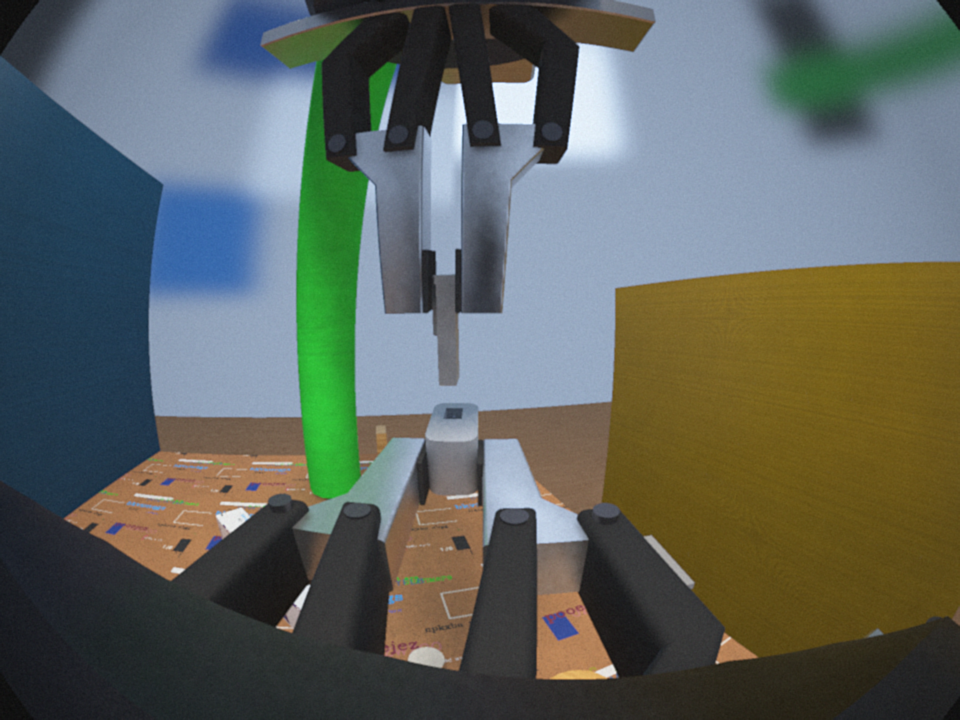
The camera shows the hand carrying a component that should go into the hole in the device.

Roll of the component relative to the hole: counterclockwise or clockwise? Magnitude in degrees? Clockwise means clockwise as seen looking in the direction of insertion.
2 degrees clockwise

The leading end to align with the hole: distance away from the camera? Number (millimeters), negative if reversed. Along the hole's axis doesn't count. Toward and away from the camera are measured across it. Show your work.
Leading end at (449, 381), hole at (453, 413)
Gap along the axis ≈ 10.1 mm
Pushed straight in, it lands at (450, 417)
Its miss has a component of 3.8 px closer to the camera
Scale that way ≈ 1.52 px/mm
Offset = 3.8 / 1.52 = 2.5 mm
Answer: 2.5
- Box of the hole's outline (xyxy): [443, 407, 463, 419]
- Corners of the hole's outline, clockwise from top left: (446, 407), (463, 408), (461, 419), (443, 418)
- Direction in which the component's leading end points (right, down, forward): [0.00, 0.96, 0.28]
